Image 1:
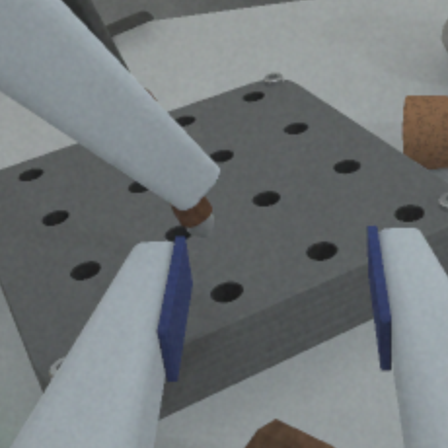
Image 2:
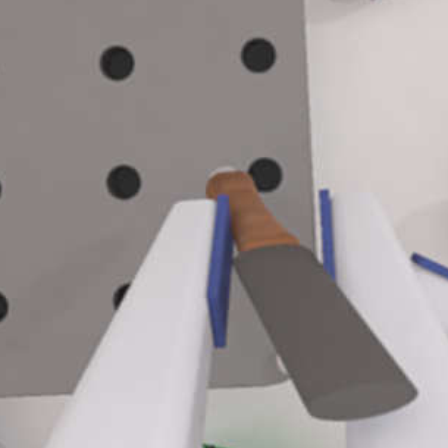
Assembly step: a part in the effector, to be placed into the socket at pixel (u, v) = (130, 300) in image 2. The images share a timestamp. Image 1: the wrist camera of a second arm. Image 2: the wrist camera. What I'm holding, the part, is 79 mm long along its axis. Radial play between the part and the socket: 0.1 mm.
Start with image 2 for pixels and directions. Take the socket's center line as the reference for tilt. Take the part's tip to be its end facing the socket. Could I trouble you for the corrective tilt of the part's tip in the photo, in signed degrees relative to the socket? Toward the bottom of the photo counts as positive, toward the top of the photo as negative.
+14°
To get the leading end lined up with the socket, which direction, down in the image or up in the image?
down
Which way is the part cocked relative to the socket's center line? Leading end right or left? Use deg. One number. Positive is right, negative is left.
-16
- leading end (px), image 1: (204, 231)
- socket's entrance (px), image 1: (85, 270)
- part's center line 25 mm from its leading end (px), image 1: (163, 157)
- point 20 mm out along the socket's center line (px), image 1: (60, 196)
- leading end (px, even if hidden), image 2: (221, 178)
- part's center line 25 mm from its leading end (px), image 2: (250, 223)
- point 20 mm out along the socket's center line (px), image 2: (106, 321)
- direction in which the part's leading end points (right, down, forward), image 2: [-0.25, -0.27, 0.93]
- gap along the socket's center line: 11.6 mm
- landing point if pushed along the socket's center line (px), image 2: (228, 175)
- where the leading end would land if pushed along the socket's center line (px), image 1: (214, 275)
